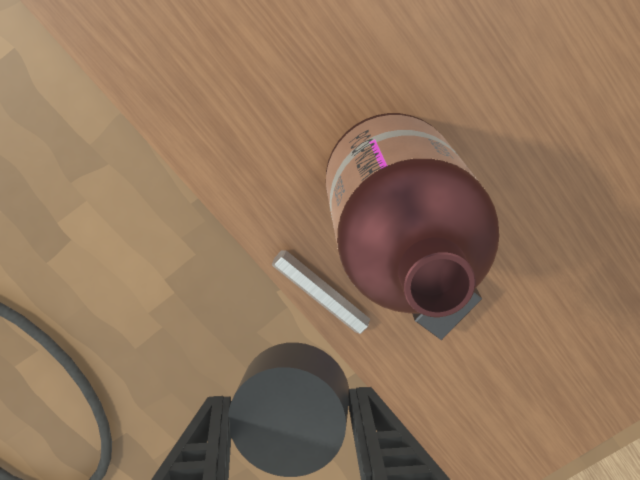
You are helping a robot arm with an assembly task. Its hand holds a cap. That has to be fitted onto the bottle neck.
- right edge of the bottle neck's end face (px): (474, 278)
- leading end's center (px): (295, 393)
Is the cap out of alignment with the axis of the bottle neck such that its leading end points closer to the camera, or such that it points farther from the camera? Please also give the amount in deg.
farther, 12 deg
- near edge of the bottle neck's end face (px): (434, 255)
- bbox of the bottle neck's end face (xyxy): [405, 254, 474, 316]
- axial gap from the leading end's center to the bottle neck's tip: 39.5 mm
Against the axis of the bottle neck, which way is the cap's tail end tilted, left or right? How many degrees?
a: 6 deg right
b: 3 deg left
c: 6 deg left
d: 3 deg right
c
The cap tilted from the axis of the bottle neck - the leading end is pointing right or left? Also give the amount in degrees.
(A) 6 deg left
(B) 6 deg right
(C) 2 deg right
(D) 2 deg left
B
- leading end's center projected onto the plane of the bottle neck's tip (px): (292, 315)
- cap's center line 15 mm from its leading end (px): (287, 421)
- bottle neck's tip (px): (440, 286)
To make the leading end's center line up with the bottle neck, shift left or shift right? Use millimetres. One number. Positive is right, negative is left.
+43.6
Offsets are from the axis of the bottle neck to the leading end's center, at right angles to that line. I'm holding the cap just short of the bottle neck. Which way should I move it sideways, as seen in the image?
Right.
